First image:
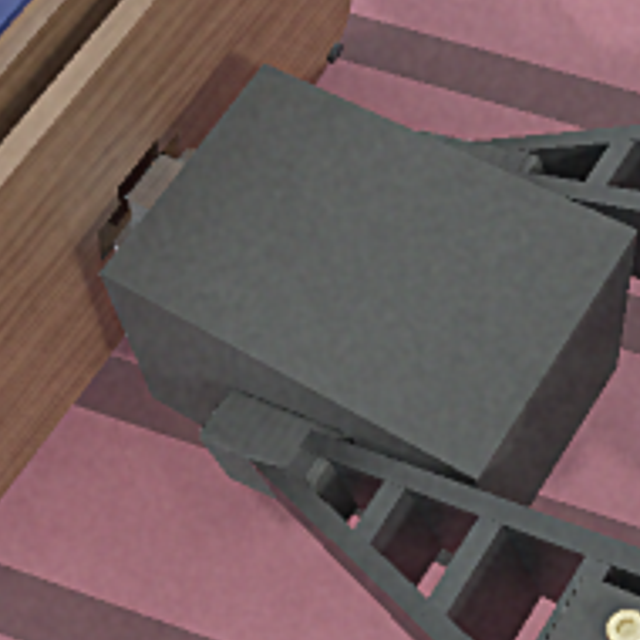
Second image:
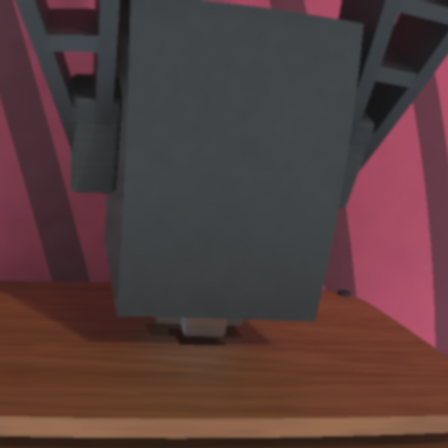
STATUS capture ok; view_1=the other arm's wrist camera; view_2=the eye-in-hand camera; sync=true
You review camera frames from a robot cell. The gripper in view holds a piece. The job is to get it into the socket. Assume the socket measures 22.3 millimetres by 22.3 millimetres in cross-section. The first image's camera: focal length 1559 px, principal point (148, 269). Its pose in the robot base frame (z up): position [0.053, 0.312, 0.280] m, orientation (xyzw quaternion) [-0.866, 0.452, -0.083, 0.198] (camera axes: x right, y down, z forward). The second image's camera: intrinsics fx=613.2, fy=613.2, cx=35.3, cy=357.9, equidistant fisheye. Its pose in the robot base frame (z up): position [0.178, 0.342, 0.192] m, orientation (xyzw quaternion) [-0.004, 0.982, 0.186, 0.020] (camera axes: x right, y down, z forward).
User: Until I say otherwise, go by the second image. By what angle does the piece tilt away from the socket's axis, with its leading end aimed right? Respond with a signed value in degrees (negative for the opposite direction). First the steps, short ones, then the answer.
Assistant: Leading end at (195, 315)
50 mm back along its center line: (217, 111)
If it were straight, that would be at (207, 108)
The difference has a component of 9.8 px right
At about 4.46 px/mm, that's 9.8 / 4.46 = 2.2 mm
Its rear end leans asin(2.2 / 50) = 3° that way, so its leading end points left
Final answer: -3
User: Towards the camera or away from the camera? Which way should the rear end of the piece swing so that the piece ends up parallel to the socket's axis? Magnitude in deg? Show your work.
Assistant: If it were straight, the piece would be seen about 73° from end-on
It's seen about 63° from end-on
Its rear end leans 73 - 63 = 10° towards the camera, so its leading end points away from the camera
Final answer: Away, 10 degrees
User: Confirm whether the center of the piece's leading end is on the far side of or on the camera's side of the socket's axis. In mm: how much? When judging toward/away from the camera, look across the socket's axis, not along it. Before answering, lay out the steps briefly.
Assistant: The second image: leading end at (195, 315), socket at (193, 329)
The first image: leading end at (154, 210), socket at (140, 195)
Let g be the gap along the axis, d the offset away from the second image's camera, and s the offset to the right in the second image
s ≈ 0.4 mm
In the second image it looks 3.4 mm out along the axis: 0.95 g + 0.31 d = 3.4
In the first image it looks 0.9 mm across the axis (down is positive): 0.57 d + 0.82 s = 0.9
Solving: g = 3.3 mm, d = 1.0 mm
Final answer: Far side, 1.0 mm
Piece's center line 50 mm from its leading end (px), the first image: (416, 345)
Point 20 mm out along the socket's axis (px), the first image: (240, 257)
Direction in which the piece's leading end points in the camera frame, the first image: [-0.79, -0.43, 0.43]
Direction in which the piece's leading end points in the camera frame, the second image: [0.01, 0.85, 0.53]
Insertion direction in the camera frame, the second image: [0.00, 0.93, 0.36]
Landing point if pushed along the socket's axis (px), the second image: (194, 327)
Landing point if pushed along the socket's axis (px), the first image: (138, 201)
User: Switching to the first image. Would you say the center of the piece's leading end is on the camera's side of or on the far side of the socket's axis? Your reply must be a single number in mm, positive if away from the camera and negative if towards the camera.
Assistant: 0.7
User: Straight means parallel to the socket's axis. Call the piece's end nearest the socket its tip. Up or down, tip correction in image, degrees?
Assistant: Up 4°
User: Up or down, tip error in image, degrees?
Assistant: Down 4°
